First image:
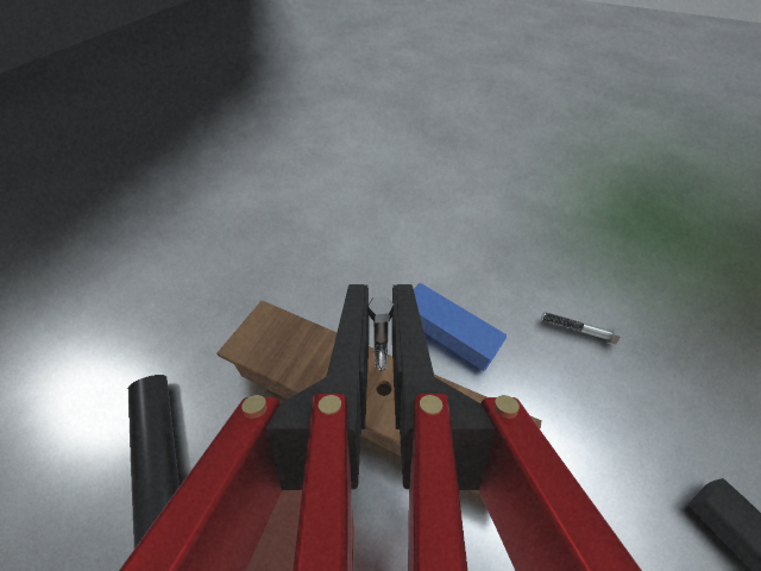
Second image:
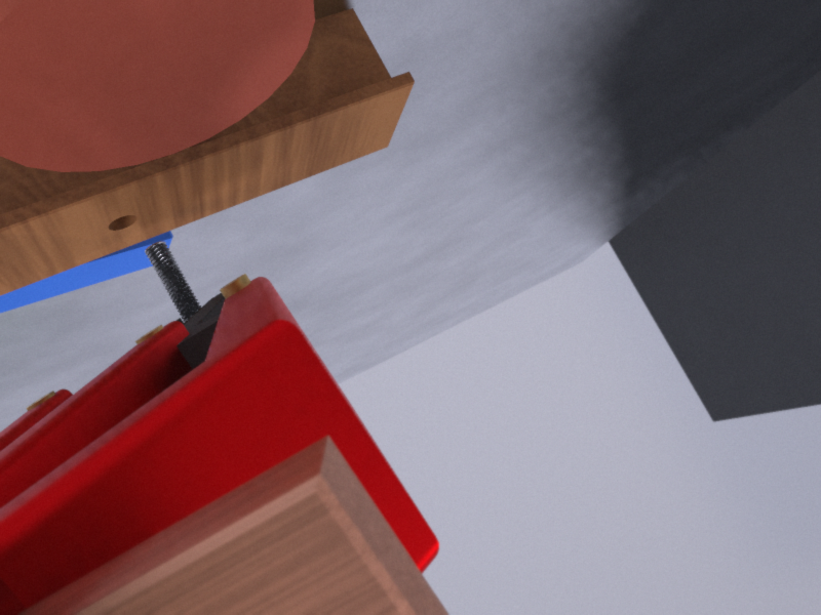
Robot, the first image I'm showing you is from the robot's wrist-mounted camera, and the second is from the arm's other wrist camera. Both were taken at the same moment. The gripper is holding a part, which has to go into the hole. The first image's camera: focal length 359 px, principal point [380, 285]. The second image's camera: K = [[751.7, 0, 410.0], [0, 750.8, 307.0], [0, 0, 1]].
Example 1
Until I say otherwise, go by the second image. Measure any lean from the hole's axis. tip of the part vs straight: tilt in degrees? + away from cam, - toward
-3°
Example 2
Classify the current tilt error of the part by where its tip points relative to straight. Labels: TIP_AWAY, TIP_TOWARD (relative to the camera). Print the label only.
TIP_TOWARD
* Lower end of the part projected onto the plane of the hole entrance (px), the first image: [380, 371]
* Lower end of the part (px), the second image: [154, 246]
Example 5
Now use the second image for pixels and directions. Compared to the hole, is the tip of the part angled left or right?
Left.
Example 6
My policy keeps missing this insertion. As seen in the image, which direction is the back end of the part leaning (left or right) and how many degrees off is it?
Right, 3 degrees
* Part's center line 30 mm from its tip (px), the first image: [380, 316]
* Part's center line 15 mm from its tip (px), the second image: [188, 306]
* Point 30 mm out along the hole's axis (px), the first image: [387, 350]
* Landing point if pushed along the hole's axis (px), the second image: [144, 225]
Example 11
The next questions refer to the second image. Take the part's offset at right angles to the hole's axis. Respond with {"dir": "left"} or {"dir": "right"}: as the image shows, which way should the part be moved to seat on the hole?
{"dir": "left"}
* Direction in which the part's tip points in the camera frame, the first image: [0.00, 0.68, 0.73]
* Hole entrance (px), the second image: [122, 222]
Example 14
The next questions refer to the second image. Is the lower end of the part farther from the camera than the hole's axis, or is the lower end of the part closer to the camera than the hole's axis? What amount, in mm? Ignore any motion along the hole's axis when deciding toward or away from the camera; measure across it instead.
Farther, 6 mm
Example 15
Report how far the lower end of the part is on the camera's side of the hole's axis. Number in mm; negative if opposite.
-6
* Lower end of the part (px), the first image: [380, 365]
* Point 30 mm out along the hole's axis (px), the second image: [183, 350]
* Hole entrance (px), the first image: [383, 388]
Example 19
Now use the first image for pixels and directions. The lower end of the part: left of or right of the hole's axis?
Left
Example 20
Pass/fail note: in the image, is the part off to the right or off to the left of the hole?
Off to the left
